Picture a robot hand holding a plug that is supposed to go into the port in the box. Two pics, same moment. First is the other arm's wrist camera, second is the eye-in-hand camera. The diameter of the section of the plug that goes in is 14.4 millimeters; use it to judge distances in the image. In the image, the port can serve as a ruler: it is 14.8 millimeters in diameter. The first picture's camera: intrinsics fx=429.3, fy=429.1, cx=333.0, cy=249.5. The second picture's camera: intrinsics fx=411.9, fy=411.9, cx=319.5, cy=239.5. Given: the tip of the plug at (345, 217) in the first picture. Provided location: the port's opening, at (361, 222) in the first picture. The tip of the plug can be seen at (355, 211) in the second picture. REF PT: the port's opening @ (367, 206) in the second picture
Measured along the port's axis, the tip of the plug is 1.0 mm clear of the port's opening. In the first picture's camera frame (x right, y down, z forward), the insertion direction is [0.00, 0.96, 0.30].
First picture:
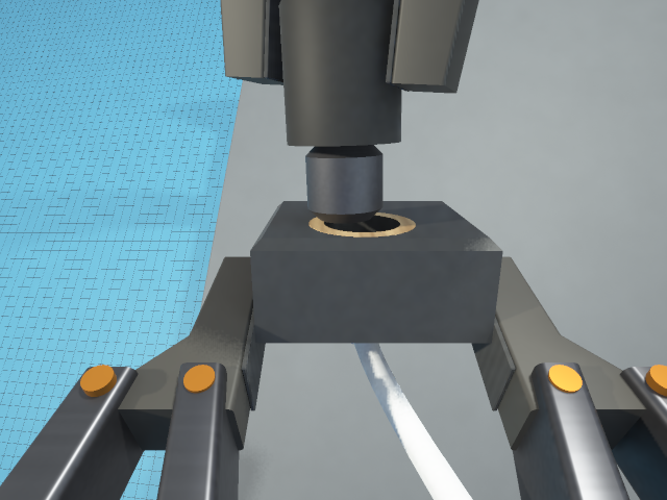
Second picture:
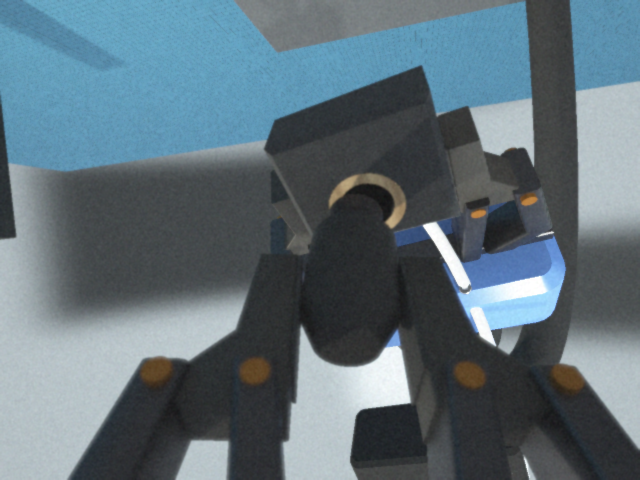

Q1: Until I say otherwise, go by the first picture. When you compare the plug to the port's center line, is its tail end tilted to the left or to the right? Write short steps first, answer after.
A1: Tip at (345, 217)
30 mm back along its center line: (341, 47)
If it were straight, that would be at (346, 47)
The difference has a component of 5.2 px to the left
At about 5.79 px/mm, that's 5.2 / 5.79 = 0.9 mm
Its tail end leans asin(0.9 / 30) = 2° that way, so its tip points to the right
=> Left

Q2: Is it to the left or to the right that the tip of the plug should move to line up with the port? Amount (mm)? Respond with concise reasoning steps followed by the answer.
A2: Tip at (345, 217), port at (361, 222)
Gap along the axis ≈ 1.0 mm
Pushed straight in, it lands at (345, 222)
Its miss has a component of 16.5 px to the left
Scale that way ≈ 5.17 px/mm
Offset = 16.5 / 5.17 = 3.2 mm
=> 3.2 mm right
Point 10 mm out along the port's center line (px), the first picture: (362, 170)
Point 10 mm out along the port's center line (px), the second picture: (367, 229)
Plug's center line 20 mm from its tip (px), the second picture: (352, 262)
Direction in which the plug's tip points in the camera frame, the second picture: [0.11, -0.65, 0.76]
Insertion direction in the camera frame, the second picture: [0.08, -0.65, 0.76]
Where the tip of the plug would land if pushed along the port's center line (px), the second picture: (355, 209)

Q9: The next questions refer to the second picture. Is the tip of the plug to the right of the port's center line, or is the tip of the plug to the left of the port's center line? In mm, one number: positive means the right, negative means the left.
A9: -3.1

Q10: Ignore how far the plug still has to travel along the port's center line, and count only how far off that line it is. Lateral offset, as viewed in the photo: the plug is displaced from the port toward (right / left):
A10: Left
